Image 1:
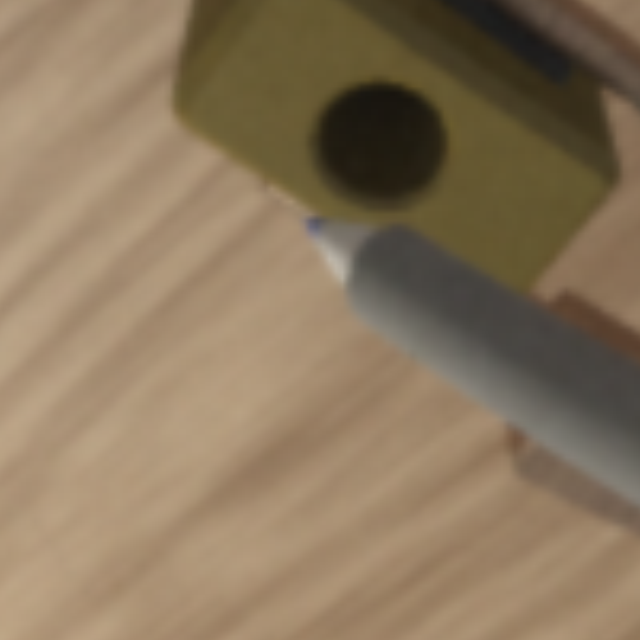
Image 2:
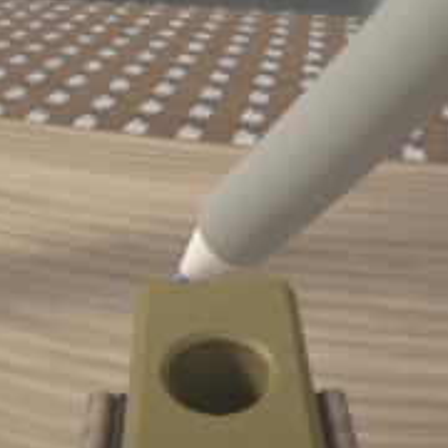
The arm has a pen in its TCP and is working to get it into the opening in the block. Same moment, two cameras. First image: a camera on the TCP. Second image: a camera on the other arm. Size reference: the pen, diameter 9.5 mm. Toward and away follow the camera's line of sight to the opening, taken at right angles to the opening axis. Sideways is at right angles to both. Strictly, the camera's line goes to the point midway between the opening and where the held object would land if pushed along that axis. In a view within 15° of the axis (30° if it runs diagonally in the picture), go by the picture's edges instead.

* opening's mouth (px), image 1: (383, 146)
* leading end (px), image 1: (308, 221)
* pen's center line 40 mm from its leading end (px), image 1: (572, 392)
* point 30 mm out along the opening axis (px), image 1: (391, 340)
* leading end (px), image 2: (178, 281)
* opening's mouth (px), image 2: (218, 370)
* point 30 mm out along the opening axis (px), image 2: (226, 179)
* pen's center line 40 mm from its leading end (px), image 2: (385, 83)
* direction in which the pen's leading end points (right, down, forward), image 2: [-0.45, 0.63, 0.63]
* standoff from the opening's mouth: 11 mm
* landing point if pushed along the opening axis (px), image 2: (179, 340)
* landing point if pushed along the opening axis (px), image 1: (311, 154)

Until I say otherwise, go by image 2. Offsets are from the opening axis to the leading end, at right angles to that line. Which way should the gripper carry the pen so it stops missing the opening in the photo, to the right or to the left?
It should carry it to the right.
